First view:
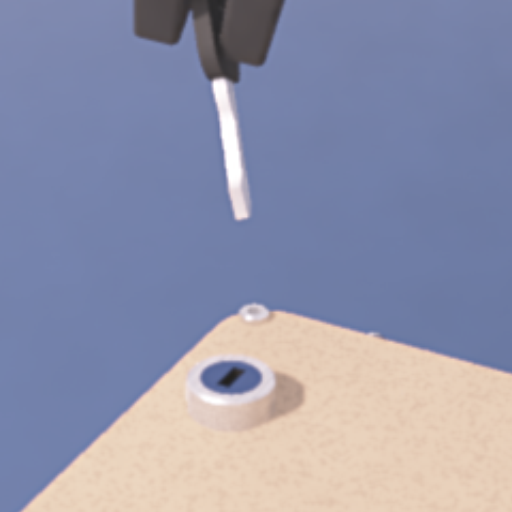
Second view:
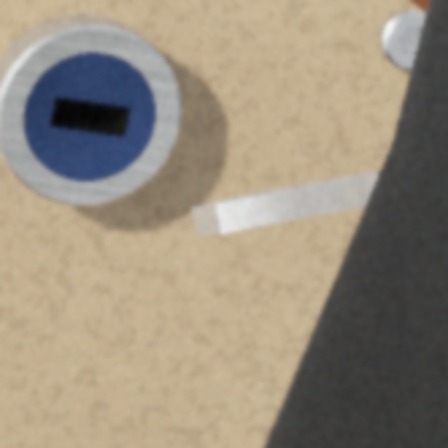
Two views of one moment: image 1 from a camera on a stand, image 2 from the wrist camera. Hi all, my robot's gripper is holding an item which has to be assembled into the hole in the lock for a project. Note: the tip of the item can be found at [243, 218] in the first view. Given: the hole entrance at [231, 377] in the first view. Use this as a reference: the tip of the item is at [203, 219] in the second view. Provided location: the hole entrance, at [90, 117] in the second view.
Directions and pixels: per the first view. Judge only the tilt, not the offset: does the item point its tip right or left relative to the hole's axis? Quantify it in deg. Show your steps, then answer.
Tip at [243, 218]
30 mm back along its center line: [220, 62]
If it were straight, that would be at [243, 69]
The difference has a component of 23.5 px left
At about 5.45 px/mm, that's 23.5 / 5.45 = 4.3 mm
Its rear end leans asin(4.3 / 30) = 8° that way, so its tip points right
=> 8 degrees right

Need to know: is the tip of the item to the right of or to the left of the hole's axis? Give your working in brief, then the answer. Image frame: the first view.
Tip at [243, 218], hole at [231, 377]
Gap along the axis ≈ 34.2 mm
Pushed straight in, it lands at [243, 370]
Its miss has a component of 11.9 px right
Scale that way ≈ 5.07 px/mm
Offset = 11.9 / 5.07 = 2.3 mm
=> right

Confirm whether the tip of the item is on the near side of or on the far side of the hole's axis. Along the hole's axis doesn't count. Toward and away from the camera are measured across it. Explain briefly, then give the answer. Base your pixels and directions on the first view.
The first view: tip at [243, 218], hole at [231, 377]
The second view: tip at [203, 219], hole at [90, 117]
Let g be the gap along the axis, d the offset away from the first view's camera, and s the offset to the right in the first view
s ≈ 2.3 mm
In the first view it looks 29.9 mm out along the axis: 0.83 g + 0.55 d = 29.9
In the second view it looks 1.4 mm across the axis (right is positive): 0.93 d - 0.37 s = 1.4
Solving: g = 34.4 mm, d = 2.4 mm
=> far side

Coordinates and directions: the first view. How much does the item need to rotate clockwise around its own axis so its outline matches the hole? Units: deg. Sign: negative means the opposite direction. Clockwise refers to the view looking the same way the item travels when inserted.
16

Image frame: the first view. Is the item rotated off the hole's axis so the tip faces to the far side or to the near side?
near side

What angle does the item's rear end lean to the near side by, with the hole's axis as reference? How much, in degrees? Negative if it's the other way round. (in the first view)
-33
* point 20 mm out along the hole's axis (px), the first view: [230, 289]
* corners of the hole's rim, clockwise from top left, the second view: [55, 96], [131, 107], [125, 137], [48, 126]
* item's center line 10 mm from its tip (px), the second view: [288, 204]
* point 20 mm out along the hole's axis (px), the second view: [130, 163]
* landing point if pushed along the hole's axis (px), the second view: [123, 131]

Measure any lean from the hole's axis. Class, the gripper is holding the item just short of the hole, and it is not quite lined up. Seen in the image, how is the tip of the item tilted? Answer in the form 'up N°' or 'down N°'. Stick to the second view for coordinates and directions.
down 16°

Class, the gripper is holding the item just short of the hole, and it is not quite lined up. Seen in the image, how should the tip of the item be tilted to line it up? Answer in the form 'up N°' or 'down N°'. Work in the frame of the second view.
up 16°
